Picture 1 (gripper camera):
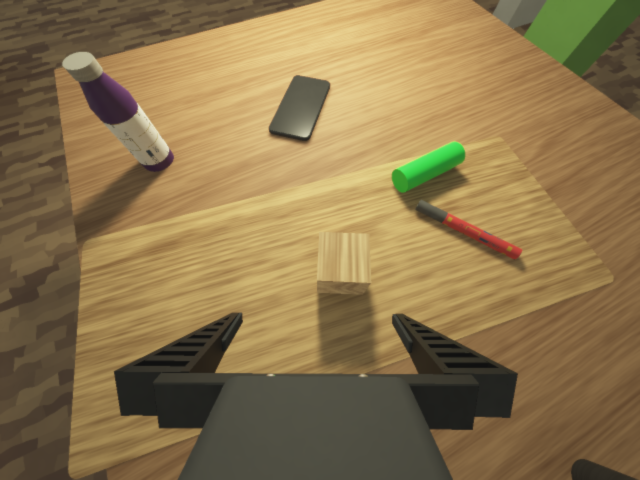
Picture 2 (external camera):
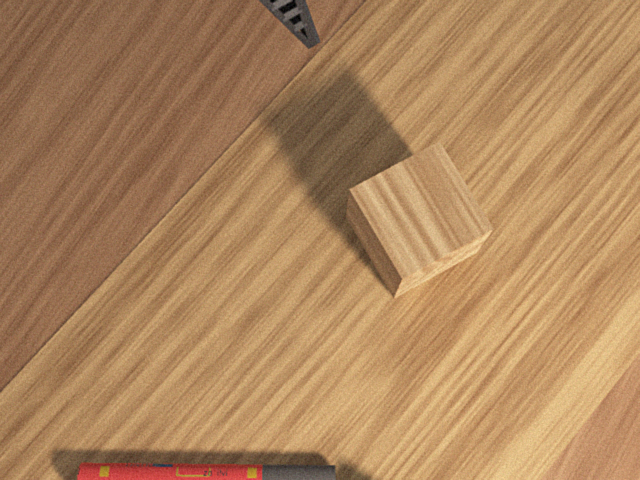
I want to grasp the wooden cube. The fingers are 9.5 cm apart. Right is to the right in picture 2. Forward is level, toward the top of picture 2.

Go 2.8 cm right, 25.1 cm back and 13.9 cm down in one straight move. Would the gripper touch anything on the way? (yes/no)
yes
